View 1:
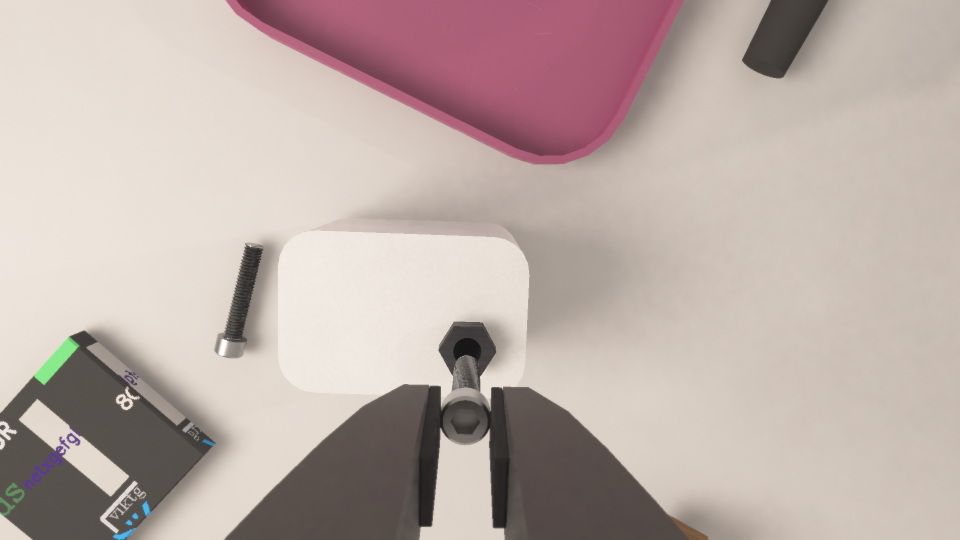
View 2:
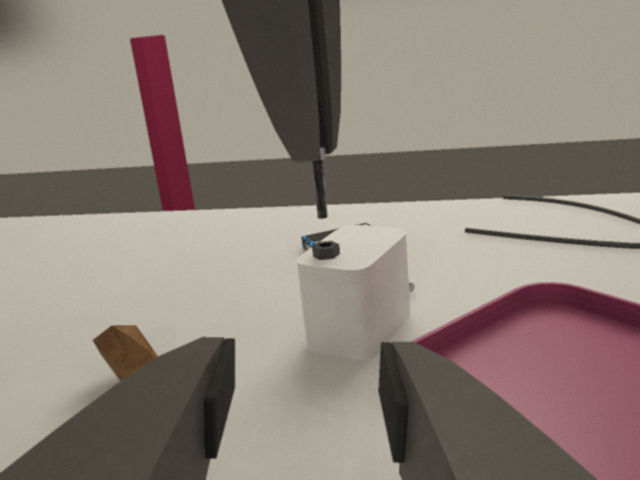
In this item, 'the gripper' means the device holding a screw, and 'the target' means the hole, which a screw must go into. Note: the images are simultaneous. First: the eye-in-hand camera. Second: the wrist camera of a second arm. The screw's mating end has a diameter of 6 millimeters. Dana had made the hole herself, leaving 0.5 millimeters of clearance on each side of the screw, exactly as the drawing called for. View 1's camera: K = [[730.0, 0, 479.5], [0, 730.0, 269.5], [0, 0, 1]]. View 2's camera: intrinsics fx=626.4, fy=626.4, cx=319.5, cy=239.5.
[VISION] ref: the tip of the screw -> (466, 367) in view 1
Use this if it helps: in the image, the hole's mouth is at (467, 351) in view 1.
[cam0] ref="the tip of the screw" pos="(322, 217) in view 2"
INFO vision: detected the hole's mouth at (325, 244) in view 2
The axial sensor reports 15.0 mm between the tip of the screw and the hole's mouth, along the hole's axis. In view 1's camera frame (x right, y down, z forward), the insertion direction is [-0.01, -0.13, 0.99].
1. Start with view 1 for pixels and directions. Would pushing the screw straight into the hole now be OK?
Yes. It's lined up and straight, so slide it straight in.
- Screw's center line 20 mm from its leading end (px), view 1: (466, 393)
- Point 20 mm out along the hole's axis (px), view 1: (466, 373)
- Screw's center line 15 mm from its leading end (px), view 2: (319, 189)
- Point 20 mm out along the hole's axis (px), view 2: (321, 208)
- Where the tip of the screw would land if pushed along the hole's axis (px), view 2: (325, 244)
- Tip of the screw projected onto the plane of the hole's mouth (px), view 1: (467, 351)
